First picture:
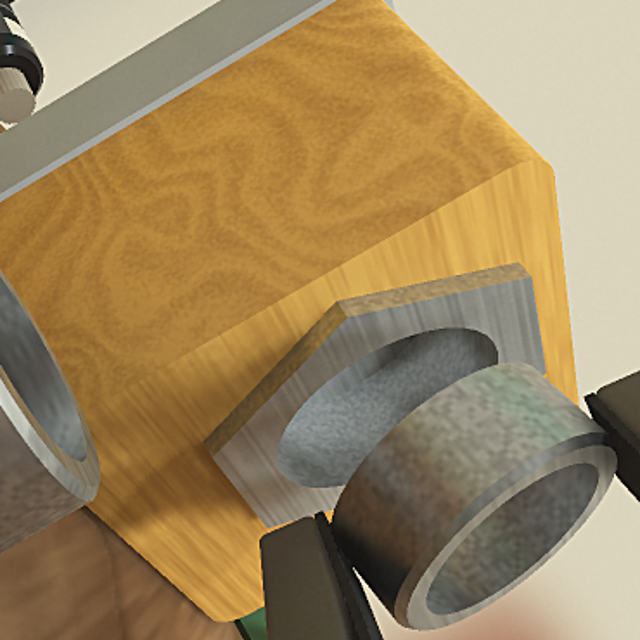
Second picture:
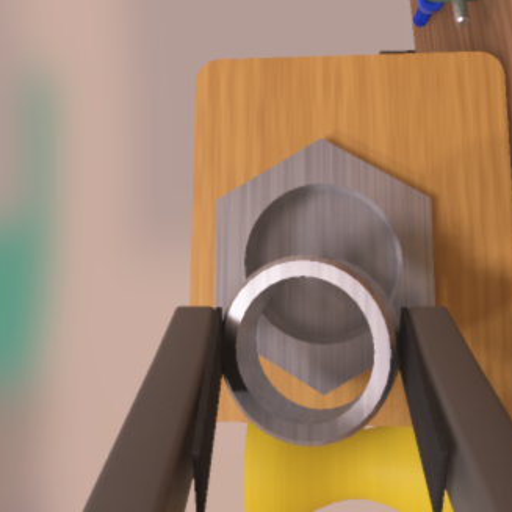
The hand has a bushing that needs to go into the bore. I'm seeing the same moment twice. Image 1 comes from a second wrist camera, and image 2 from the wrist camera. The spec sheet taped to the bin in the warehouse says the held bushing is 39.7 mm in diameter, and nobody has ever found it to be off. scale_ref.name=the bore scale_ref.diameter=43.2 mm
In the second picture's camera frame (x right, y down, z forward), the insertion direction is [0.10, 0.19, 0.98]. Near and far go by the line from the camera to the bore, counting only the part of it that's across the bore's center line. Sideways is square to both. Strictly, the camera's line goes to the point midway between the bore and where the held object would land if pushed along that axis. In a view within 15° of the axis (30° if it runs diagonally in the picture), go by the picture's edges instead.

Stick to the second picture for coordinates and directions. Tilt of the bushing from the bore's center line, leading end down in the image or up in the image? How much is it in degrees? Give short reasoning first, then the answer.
Leading end at x=317, y=340
10 mm back along its center line: x=308, y=345
If it were straight, that would be at x=315, y=346
The difference has a component of 0.4 px up in the image
At about 4.68 px/mm, that's 0.4 / 4.68 = 0.1 mm
Its back end leans asin(0.1 / 10) = 1° that way, so its leading end points down in the image
Answer: Down, 1 degree
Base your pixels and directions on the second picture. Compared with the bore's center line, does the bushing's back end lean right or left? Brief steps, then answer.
Leading end at x=317, y=340
10 mm back along its center line: x=308, y=345
If it were straight, that would be at x=315, y=346
The difference has a component of 6.9 px left
At about 4.47 px/mm, that's 6.9 / 4.47 = 1.5 mm
Its back end leans asin(1.5 / 10) = 9° that way, so its leading end points right
Answer: Left
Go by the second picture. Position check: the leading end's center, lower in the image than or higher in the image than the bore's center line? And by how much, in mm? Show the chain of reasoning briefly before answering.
Leading end at x=317, y=340, bore at x=322, y=262
Gap along the axis ≈ 19.5 mm
Pushed straight in, it lands at x=321, y=330
Its miss has a component of 68.9 px down in the image
Scale that way ≈ 3.82 px/mm
Offset = 68.9 / 3.82 = 18.0 mm
Answer: Lower, 18.0 mm
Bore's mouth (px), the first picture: x=388, y=412
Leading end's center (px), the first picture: x=438, y=462
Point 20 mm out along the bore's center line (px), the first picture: x=453, y=508
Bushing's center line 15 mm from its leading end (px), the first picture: x=512, y=540
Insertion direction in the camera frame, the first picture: [-0.33, -0.66, 0.68]
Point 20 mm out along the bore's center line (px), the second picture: x=319, y=263
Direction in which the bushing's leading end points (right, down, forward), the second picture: [0.25, 0.19, 0.95]
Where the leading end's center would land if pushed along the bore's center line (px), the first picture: x=371, y=364
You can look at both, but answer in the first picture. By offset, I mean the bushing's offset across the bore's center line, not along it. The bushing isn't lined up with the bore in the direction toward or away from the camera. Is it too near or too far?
Too near
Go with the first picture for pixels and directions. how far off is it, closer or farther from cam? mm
closer, 17.9 mm
